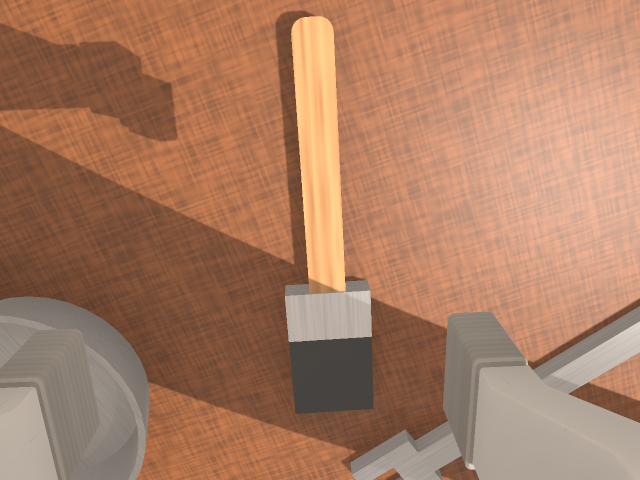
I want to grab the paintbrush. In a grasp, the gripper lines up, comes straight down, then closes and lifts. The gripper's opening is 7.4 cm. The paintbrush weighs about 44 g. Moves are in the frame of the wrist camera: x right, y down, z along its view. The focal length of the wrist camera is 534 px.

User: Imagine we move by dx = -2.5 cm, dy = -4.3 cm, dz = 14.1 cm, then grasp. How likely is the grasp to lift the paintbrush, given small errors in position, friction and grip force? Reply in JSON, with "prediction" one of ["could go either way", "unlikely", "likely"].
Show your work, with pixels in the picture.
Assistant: Open fingertips: (165, 209) and (321, 203)
Their height above the table: 0.9 cm
Way in: a finger hits the paintbrush at (323, 227).
Answer: {"prediction": "unlikely"}

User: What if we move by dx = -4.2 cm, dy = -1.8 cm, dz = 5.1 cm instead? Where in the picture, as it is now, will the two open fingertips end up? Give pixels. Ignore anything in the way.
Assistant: (26, 274) and (268, 264)

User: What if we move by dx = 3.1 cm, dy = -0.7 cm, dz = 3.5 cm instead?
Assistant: (258, 320) and (525, 309)

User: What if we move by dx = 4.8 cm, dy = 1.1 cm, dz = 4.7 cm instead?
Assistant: (322, 373) and (569, 362)

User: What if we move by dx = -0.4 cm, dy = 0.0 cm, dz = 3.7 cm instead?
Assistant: (136, 343) and (401, 332)

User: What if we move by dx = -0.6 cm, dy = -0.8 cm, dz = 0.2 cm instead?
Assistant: (65, 339) and (412, 324)

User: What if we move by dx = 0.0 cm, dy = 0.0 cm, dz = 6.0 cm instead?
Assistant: (171, 330) and (401, 320)

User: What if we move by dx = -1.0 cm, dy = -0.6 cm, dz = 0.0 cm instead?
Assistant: (43, 349) and (395, 334)
